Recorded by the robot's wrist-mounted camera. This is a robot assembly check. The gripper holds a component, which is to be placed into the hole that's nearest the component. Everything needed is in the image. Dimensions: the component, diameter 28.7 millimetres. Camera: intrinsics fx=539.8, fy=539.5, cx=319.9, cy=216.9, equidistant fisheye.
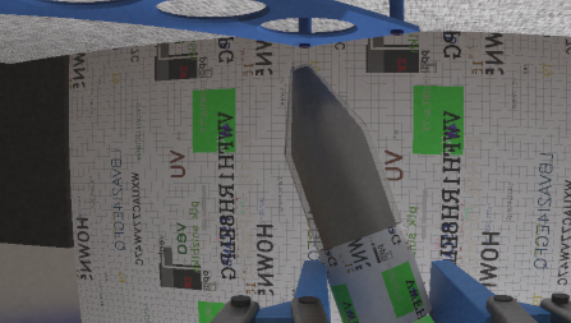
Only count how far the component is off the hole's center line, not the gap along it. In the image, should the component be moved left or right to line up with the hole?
Right

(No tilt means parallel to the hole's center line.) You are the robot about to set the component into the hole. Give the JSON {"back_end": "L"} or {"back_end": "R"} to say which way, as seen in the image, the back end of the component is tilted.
{"back_end": "R"}

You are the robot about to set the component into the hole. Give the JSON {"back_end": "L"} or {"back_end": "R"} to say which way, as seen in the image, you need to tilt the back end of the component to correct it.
{"back_end": "L"}

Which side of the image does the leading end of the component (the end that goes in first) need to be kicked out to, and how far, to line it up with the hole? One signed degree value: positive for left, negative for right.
-19°

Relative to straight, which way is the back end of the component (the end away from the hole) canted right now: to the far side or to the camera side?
Camera side

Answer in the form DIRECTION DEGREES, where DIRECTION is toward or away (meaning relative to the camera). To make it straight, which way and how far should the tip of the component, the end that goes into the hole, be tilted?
toward 10
